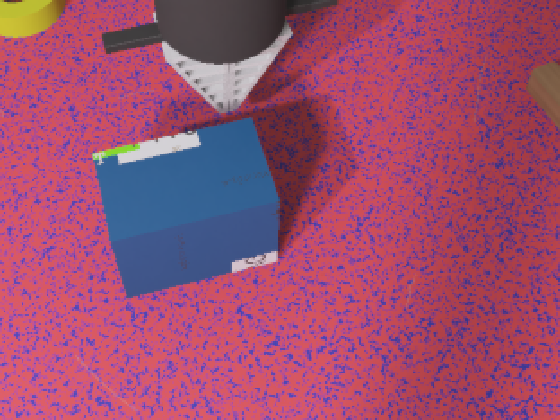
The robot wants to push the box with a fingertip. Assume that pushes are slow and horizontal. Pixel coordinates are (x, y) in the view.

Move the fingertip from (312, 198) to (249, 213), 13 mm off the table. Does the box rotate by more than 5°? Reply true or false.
false
